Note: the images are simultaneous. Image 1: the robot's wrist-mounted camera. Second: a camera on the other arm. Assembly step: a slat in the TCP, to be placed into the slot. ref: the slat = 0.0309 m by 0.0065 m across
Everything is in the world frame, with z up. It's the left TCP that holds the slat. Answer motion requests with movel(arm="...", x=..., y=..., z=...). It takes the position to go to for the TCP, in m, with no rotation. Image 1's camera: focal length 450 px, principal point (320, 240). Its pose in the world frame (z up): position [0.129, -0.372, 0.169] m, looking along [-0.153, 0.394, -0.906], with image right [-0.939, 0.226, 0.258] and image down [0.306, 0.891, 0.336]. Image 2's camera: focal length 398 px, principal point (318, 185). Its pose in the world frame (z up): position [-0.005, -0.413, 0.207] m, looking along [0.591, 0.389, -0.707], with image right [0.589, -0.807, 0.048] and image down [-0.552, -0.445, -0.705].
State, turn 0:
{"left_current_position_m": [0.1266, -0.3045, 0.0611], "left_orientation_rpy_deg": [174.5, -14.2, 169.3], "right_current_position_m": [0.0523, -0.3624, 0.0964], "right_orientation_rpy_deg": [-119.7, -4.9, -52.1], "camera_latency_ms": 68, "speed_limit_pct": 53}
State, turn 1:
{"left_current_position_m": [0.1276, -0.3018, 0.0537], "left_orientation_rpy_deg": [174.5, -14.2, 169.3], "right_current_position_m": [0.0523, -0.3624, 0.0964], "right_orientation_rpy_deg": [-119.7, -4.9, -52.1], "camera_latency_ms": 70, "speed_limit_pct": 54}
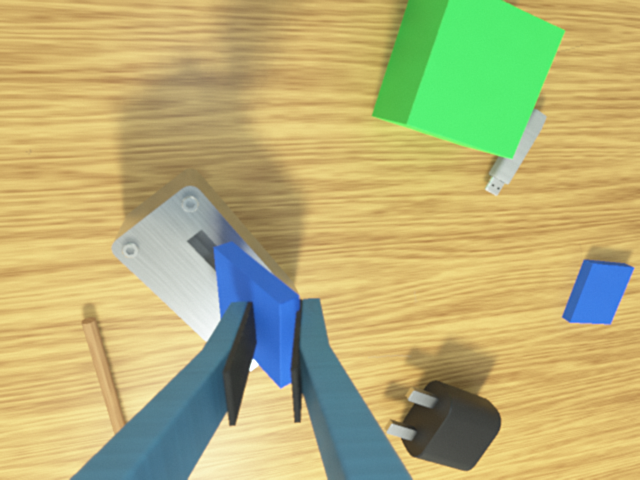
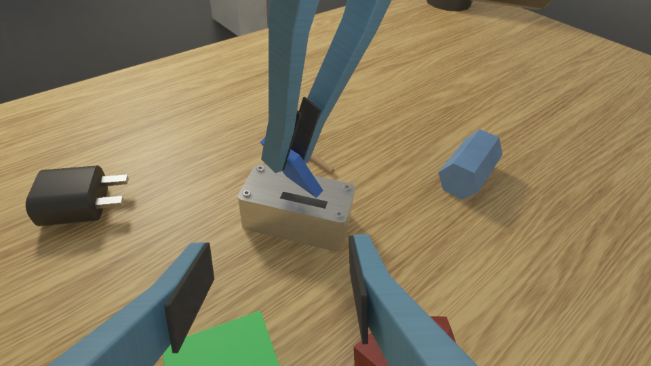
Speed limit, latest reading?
54%

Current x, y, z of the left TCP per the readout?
[0.1276, -0.3018, 0.0537]

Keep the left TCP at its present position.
movel(arm="left", x=0.1276, y=-0.3018, z=0.0537)

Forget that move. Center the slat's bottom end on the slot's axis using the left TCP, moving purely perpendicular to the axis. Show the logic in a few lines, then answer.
Now at [0.1276, -0.3018, 0.0537]
Move by [0.0000, -0.0001, 0.0000]
x: 0.1276 + 0.0000 = 0.1276
y: -0.3018 - 0.0001 = -0.3019
z: 0.0537 + 0.0000 = 0.0537
=> movel(arm="left", x=0.1276, y=-0.3019, z=0.0537)

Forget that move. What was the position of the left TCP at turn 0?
[0.1266, -0.3045, 0.0611]
